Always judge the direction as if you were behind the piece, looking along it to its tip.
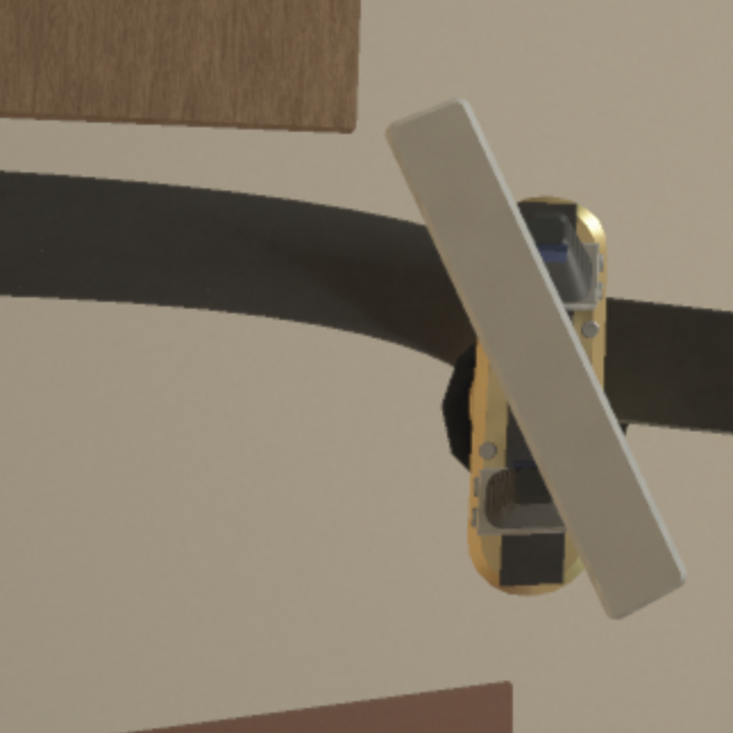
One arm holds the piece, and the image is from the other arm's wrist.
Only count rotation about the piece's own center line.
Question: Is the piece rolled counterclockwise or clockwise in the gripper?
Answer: Clockwise

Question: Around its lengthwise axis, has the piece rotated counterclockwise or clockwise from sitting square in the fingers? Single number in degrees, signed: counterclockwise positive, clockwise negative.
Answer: -26.1
